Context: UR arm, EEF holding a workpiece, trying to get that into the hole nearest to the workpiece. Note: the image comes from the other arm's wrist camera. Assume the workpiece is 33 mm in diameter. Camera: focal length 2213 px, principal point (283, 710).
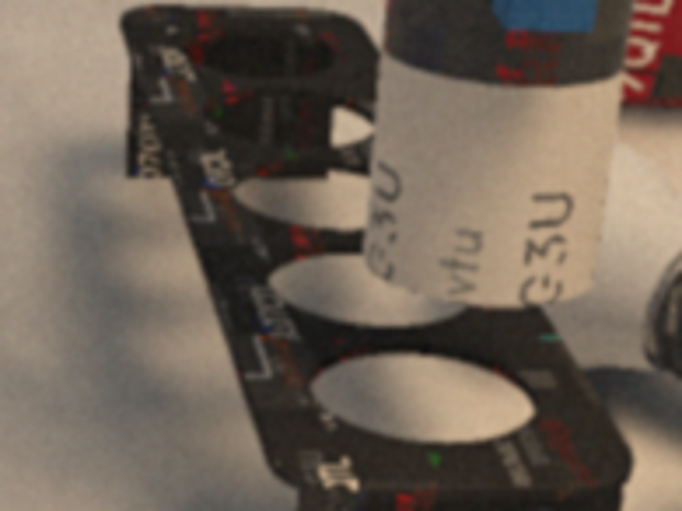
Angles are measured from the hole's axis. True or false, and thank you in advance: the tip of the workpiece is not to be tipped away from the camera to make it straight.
False
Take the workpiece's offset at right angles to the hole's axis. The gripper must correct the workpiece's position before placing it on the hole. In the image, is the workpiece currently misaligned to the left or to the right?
To the right
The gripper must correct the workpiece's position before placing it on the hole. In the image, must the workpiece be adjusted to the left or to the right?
To the left
